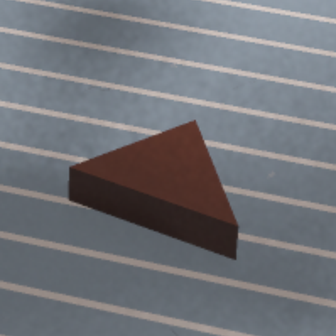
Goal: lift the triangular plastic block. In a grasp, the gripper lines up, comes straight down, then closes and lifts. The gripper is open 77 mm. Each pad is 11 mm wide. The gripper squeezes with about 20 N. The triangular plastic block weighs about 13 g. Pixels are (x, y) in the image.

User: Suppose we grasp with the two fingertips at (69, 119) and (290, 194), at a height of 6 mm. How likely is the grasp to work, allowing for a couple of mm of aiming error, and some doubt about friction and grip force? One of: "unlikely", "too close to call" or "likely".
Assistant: too close to call
